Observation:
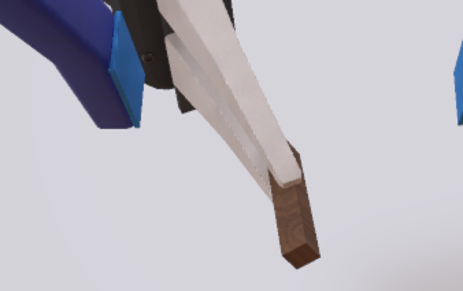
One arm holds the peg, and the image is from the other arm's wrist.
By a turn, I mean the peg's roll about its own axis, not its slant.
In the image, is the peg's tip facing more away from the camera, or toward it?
Toward
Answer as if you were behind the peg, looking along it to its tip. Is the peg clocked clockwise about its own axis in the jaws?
Yes
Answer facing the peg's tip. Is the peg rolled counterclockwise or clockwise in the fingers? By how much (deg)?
28° counterclockwise
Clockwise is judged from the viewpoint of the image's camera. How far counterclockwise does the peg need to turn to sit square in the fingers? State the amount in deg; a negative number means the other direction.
-28
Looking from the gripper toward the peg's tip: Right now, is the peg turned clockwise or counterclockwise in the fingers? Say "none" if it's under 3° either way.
Clockwise
